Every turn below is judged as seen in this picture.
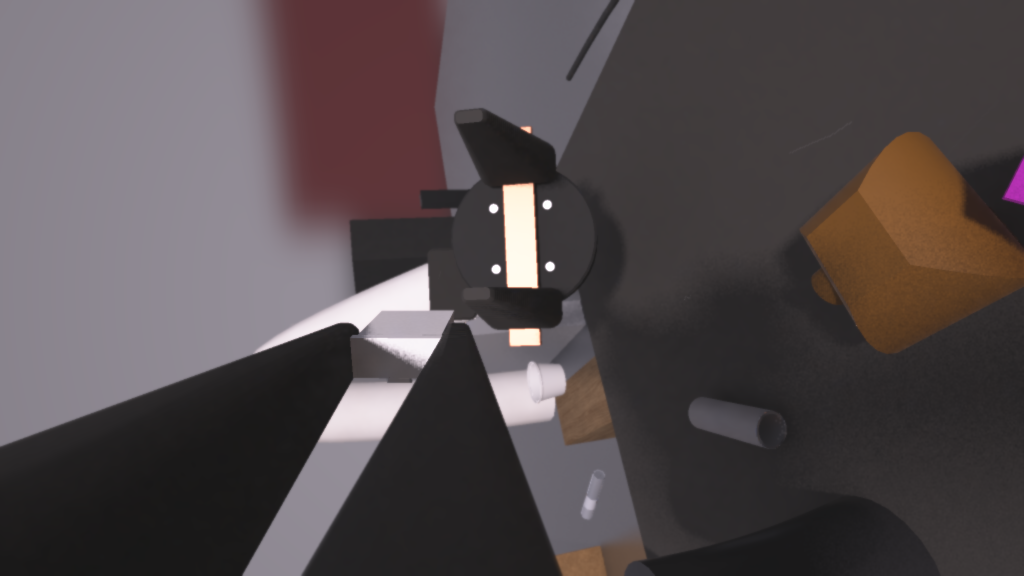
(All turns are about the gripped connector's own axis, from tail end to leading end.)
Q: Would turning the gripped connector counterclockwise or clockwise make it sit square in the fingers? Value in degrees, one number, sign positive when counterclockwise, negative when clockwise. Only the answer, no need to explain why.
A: 0
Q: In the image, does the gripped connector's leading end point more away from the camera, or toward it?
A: away
